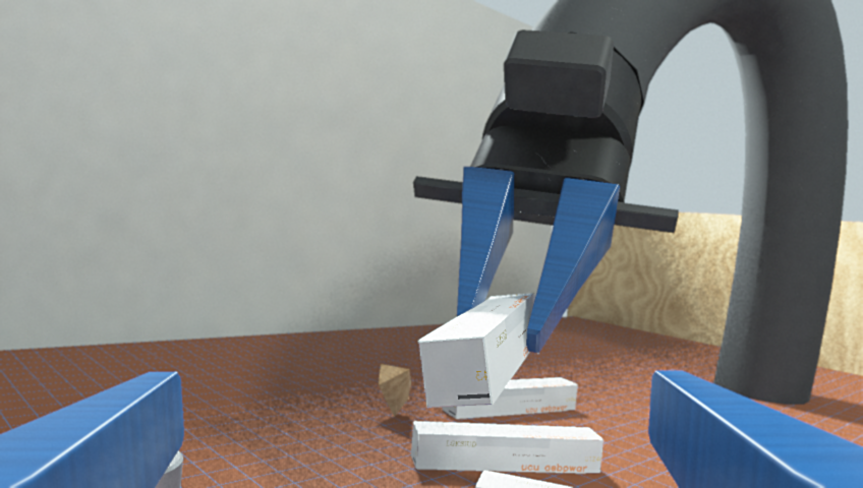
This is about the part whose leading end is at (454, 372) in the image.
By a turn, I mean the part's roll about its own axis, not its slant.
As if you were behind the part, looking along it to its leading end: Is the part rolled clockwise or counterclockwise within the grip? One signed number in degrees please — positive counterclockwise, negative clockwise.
-15

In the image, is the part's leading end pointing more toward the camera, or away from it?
Toward

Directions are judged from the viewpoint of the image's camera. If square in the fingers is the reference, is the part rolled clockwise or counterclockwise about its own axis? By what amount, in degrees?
Counterclockwise, 15°

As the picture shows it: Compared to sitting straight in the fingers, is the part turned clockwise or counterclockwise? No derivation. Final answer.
Counterclockwise

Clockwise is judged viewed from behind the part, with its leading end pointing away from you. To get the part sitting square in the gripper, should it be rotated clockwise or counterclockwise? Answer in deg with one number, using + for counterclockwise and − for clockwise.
15
